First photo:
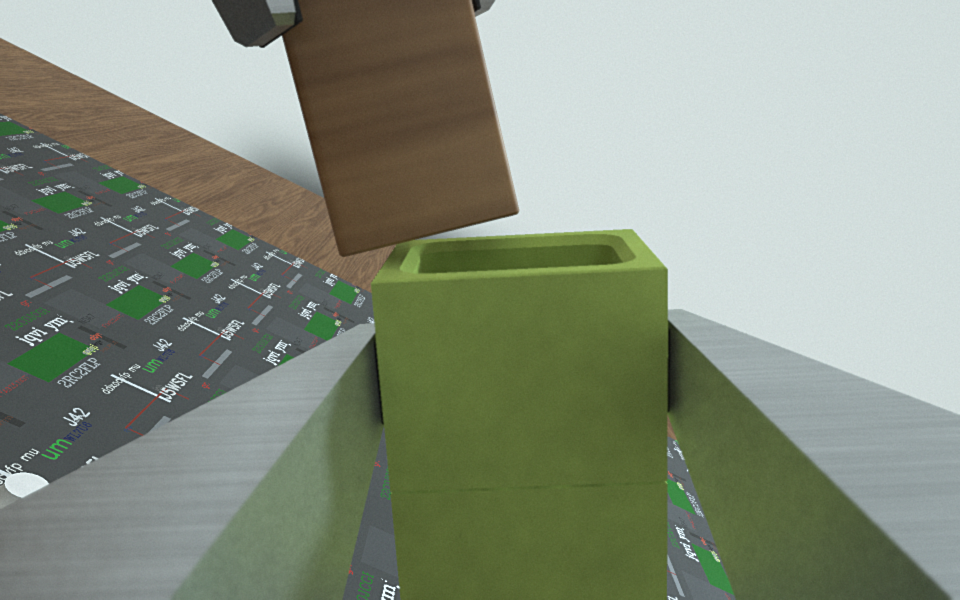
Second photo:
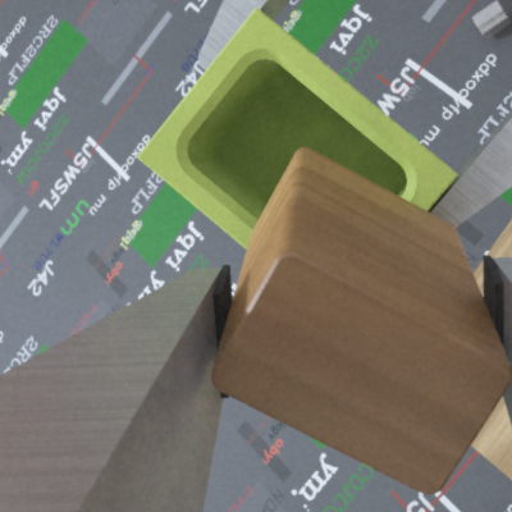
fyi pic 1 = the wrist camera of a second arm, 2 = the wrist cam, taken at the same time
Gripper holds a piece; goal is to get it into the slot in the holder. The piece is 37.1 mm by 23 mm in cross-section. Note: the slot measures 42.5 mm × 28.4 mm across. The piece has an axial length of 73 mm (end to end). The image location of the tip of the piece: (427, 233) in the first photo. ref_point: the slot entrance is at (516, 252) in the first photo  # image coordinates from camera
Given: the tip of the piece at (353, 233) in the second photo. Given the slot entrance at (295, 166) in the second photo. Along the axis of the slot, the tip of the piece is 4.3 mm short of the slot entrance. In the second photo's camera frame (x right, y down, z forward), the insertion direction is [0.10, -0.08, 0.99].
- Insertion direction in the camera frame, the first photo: [0.06, 0.96, 0.26]

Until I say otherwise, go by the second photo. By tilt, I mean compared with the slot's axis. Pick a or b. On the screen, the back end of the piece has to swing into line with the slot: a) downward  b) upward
b

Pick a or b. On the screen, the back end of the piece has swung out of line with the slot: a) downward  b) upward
a
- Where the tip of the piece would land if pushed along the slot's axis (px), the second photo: (354, 231)

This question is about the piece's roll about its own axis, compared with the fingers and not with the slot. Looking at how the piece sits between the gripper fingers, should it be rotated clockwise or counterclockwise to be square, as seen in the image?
Counterclockwise

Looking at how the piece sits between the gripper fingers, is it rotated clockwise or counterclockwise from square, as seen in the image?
Clockwise
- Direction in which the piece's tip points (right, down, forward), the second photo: [0.03, -0.27, 0.96]

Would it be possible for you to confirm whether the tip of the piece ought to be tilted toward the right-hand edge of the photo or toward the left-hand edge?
It ought to be tilted toward the right-hand edge.

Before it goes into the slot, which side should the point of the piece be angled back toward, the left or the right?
It should be angled back toward the right.
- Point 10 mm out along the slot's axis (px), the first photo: (514, 204)

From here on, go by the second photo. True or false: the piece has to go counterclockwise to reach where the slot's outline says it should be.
False.

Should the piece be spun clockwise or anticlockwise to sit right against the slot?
clockwise
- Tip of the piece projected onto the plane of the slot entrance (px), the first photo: (429, 253)

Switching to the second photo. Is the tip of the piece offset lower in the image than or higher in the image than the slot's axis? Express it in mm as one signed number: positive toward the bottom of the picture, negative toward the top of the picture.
13.8
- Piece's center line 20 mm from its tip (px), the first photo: (404, 140)
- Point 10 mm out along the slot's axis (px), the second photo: (289, 166)
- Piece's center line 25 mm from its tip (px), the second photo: (355, 271)
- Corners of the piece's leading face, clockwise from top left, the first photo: (345, 251), (501, 213), (519, 214), (342, 257)

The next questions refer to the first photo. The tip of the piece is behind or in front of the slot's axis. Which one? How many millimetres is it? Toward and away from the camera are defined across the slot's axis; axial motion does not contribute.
Behind, 3.5 mm
